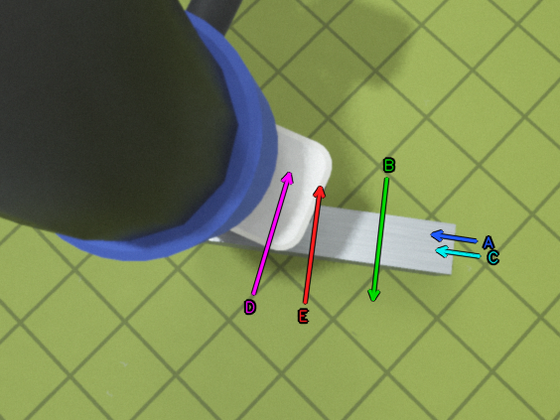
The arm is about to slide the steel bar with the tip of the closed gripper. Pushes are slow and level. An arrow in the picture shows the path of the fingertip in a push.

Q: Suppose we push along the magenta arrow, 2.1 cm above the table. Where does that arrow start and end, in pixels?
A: From [253, 293] to [289, 174]

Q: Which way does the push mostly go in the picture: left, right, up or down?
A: up

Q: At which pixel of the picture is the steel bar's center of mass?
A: [319, 233]

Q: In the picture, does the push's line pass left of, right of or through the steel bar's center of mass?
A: Left of it

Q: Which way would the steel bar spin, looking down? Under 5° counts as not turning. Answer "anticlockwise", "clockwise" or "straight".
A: clockwise
